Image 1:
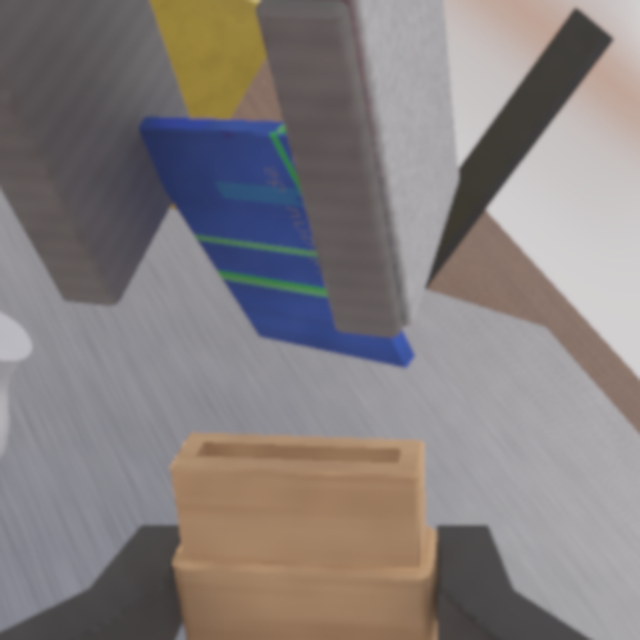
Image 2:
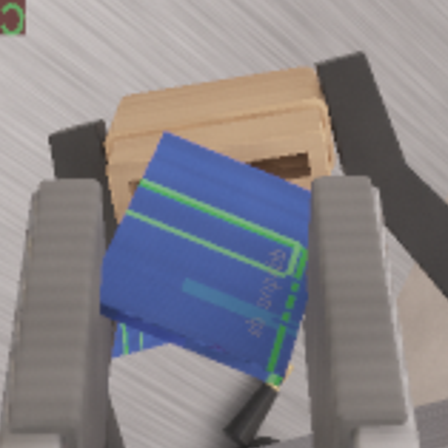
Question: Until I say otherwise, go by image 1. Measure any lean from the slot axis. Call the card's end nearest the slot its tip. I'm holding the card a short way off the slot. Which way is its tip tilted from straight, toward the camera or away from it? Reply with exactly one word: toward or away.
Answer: away
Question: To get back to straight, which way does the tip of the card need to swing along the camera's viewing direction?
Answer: Toward the camera
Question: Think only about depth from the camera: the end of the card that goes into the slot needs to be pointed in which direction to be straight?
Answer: Toward the camera
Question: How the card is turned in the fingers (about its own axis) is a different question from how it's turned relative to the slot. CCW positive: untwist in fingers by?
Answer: +18°
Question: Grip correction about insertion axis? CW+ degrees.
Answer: -18°
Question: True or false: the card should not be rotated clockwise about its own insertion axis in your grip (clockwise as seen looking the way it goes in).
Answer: True
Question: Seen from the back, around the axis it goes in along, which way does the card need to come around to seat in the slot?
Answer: Counterclockwise
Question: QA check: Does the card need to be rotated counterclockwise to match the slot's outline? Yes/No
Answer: Yes
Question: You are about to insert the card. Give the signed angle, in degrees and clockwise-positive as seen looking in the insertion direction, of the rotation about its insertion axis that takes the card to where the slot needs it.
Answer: -31°
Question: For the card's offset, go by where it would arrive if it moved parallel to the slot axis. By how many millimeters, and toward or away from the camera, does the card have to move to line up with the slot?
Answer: 3.0 mm toward the camera.
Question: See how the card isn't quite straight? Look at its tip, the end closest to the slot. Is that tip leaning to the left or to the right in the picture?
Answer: Right
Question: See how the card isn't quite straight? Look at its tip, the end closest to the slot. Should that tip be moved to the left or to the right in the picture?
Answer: Left
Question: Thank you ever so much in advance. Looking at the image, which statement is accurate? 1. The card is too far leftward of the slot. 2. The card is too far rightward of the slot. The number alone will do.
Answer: 2
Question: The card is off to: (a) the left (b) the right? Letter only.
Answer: b
